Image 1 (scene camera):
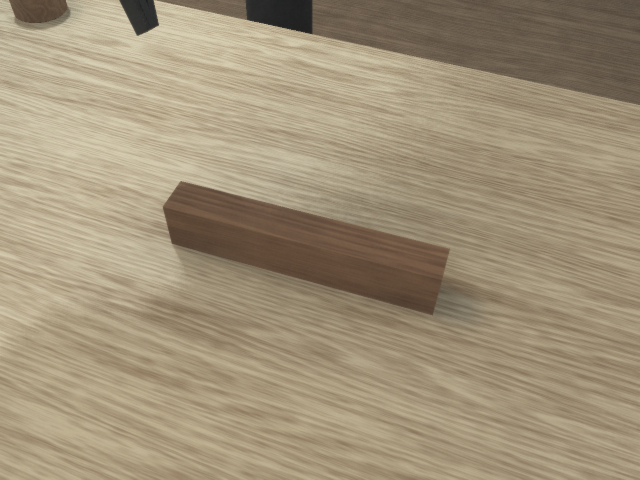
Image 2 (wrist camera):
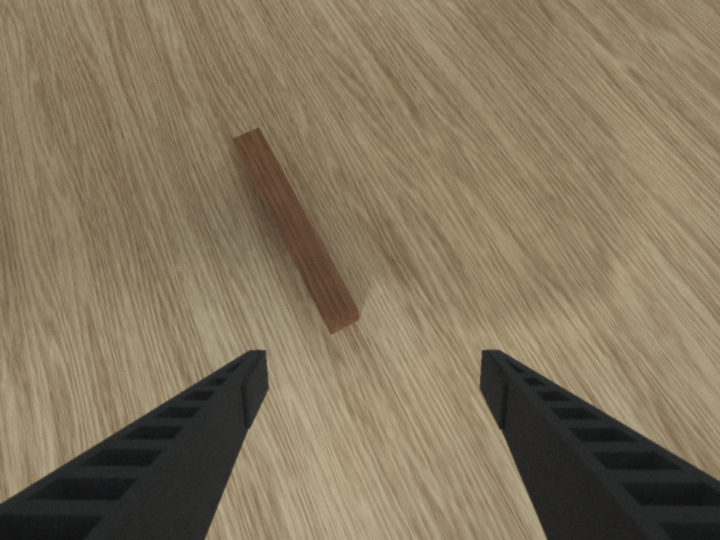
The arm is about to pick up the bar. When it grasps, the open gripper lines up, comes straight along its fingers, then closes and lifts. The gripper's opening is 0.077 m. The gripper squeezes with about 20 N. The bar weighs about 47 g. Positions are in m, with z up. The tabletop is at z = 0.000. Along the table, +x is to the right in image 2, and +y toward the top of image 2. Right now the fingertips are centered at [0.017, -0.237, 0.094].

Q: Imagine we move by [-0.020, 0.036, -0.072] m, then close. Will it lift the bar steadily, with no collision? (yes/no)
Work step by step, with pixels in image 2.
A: Open fingertips: [269, 321] and [406, 320]
Their height above the table: 0.022 m
Way in: clear.
The fingers overlap it by 0.007 m from their tips.
They meet a corner or a slope.
That's too steep for friction to hold.
Answer: no

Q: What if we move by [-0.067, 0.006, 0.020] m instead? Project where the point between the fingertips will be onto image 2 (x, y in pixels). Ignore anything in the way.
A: [168, 343]

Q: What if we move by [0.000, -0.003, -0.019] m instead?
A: [373, 382]

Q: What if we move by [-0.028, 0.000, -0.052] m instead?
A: [315, 383]

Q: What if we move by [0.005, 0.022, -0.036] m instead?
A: [383, 331]
